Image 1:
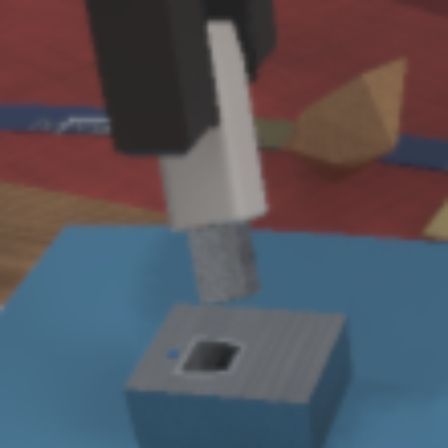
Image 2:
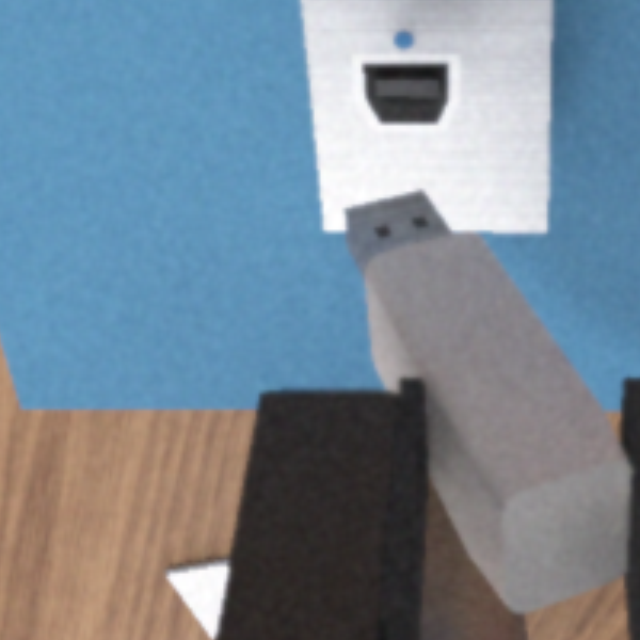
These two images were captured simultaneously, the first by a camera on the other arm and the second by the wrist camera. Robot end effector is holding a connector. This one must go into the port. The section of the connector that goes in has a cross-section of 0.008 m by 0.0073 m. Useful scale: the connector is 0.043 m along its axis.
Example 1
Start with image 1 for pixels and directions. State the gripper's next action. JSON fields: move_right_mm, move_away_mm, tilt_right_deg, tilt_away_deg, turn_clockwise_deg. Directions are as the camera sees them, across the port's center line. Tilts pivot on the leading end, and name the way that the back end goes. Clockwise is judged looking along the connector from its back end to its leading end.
{"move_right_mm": -4.9, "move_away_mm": 3.8, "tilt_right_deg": 0, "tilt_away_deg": -25, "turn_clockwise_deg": 0}
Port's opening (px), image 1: [211, 357]
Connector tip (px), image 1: [232, 297]
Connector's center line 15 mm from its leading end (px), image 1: [216, 203]
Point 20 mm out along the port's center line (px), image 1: [192, 254]
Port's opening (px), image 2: [407, 93]
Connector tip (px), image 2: [385, 229]
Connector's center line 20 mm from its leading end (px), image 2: [457, 350]
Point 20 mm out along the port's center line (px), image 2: [391, 233]
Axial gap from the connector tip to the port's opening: 13 mm
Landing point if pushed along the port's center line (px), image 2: [396, 138]
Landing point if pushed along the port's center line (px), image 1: [243, 364]
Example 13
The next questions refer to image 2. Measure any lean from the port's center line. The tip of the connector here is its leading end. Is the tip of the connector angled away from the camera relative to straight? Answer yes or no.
yes
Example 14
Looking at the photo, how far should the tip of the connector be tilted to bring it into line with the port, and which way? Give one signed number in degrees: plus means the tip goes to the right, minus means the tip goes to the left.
21°
